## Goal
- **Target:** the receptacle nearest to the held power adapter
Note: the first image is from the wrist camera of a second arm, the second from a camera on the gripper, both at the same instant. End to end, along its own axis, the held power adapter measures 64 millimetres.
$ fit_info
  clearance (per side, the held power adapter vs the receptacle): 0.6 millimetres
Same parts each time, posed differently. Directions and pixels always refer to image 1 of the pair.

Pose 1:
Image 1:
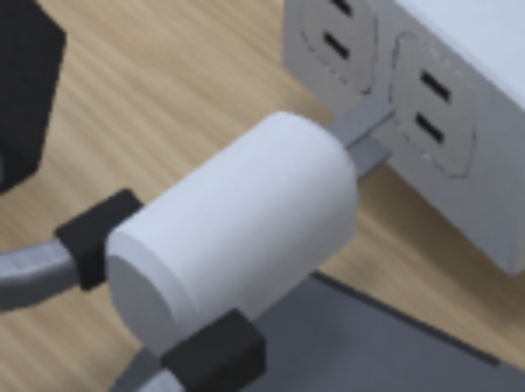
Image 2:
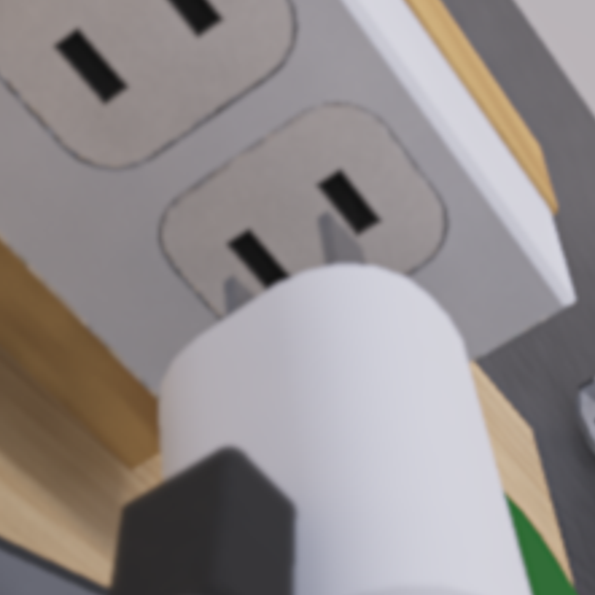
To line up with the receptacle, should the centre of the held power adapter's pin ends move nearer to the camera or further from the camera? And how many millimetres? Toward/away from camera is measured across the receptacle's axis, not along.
Nearer, 1 mm
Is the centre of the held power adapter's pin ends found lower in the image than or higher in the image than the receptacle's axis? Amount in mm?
Higher, 3 mm
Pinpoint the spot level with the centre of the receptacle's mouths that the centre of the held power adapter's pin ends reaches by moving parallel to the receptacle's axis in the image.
(422, 98)

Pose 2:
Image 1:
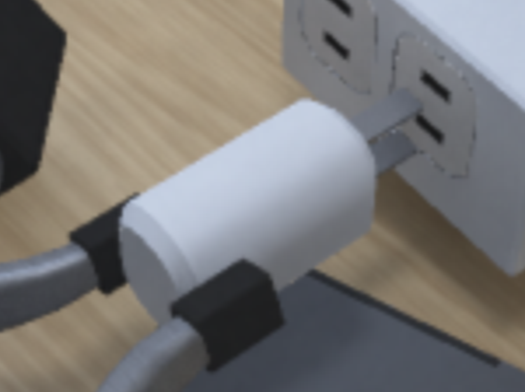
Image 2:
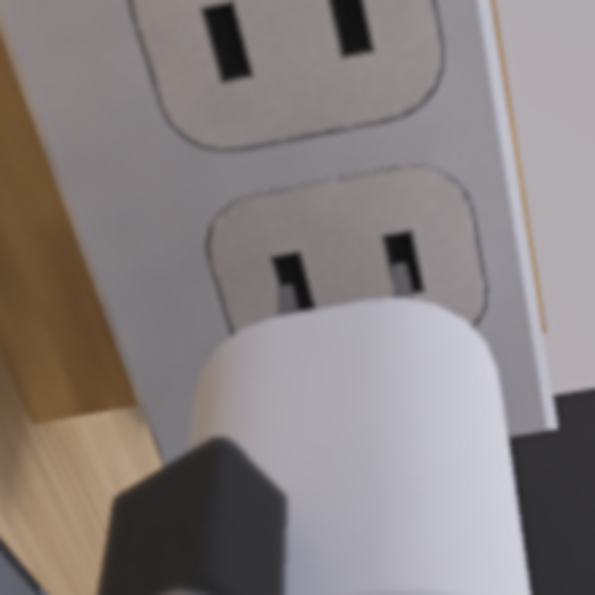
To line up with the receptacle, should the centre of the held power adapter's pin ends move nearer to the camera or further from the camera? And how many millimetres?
0 mm
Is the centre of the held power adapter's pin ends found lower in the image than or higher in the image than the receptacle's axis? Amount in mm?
0 mm
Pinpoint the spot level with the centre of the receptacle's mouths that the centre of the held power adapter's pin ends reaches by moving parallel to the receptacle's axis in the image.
(431, 107)

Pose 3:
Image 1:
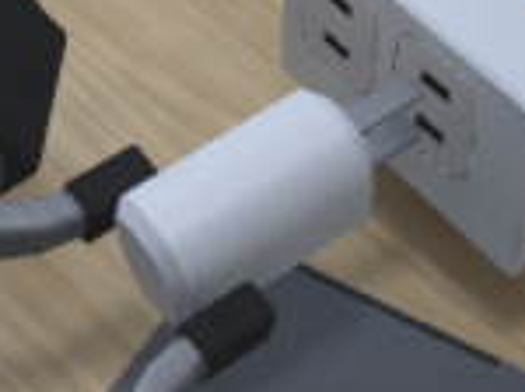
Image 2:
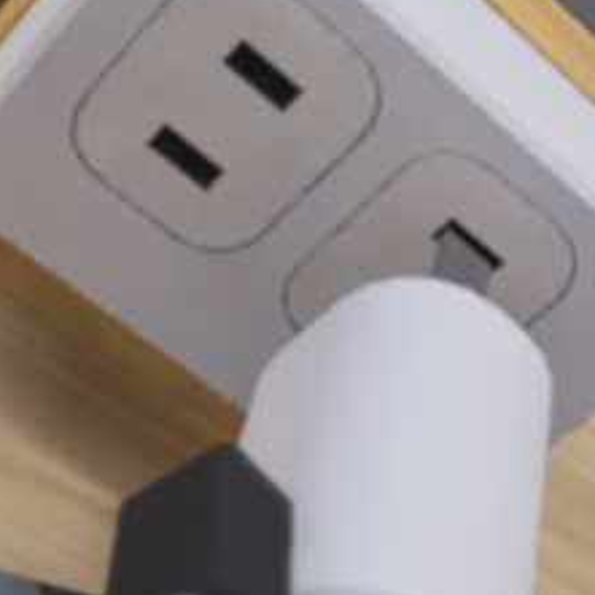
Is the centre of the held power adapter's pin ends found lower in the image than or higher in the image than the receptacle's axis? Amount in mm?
Higher, 2 mm
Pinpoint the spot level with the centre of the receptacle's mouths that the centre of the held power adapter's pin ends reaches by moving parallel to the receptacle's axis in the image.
(426, 97)
